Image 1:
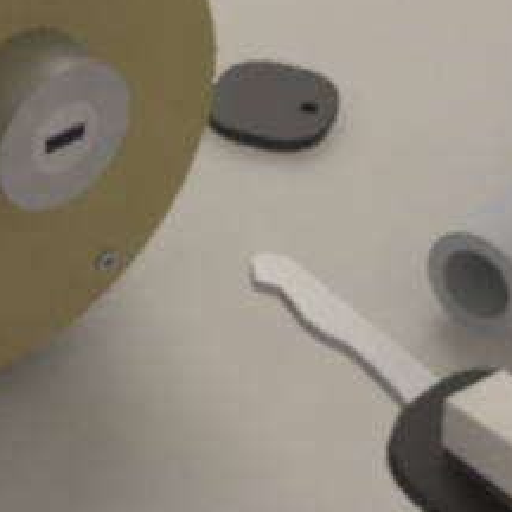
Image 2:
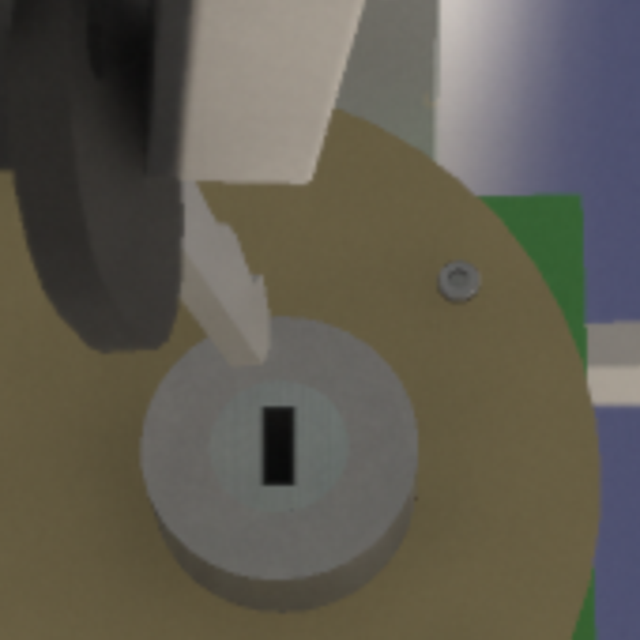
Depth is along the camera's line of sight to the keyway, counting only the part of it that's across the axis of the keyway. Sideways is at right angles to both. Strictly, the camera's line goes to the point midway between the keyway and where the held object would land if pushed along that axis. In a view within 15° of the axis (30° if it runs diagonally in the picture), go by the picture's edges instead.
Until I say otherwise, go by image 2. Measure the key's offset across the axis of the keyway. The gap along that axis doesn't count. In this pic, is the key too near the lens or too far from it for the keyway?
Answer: Too near

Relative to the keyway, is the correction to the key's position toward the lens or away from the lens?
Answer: Away from the lens

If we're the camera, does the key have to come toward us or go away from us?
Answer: away from us

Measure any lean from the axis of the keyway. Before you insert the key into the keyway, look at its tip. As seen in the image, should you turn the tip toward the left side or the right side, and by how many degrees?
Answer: The left side, 9 degrees

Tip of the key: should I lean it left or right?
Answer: Left.

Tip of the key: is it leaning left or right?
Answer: Right.

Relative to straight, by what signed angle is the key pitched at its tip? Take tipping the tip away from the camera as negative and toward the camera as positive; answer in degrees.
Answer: -4°

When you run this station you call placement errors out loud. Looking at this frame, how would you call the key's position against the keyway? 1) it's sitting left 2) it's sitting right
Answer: 1

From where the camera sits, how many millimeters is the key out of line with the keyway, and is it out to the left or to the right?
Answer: 0.8 mm, to the left

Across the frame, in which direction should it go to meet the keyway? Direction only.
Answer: right
